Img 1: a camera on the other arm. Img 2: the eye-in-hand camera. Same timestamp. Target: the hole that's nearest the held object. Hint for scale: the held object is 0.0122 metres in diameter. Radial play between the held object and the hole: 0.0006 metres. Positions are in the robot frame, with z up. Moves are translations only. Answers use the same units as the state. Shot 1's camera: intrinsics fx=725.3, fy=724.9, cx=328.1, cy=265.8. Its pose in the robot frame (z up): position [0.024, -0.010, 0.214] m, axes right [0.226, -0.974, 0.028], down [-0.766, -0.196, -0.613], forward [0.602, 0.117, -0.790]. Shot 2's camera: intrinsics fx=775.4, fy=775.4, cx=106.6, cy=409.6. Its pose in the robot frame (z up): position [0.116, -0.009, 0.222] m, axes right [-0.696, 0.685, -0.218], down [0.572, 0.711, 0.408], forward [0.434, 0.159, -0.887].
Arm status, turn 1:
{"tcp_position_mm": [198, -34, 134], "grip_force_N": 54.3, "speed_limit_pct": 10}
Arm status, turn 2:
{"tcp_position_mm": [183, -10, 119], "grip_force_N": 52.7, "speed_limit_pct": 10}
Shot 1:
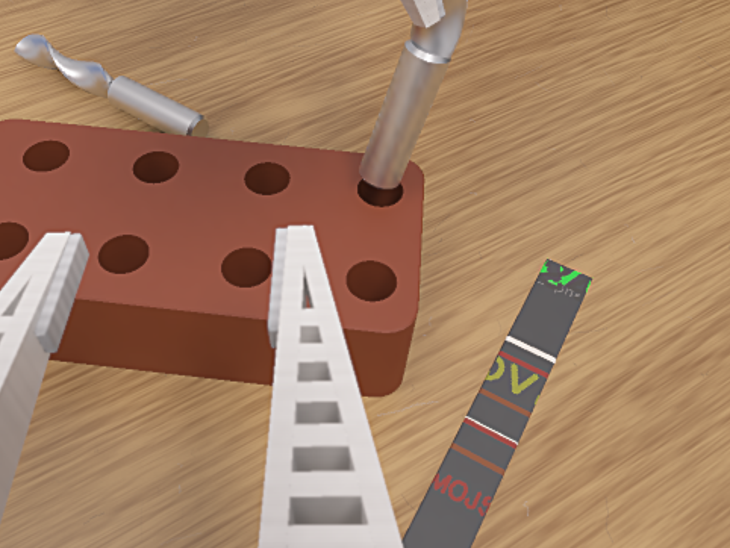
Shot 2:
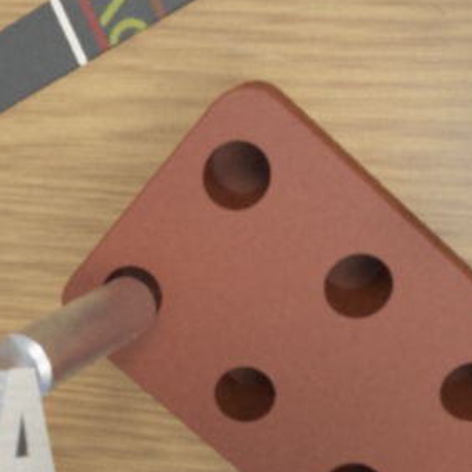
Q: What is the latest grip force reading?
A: 52.7 N
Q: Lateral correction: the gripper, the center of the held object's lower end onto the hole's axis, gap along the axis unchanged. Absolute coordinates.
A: [184, -11, 119]
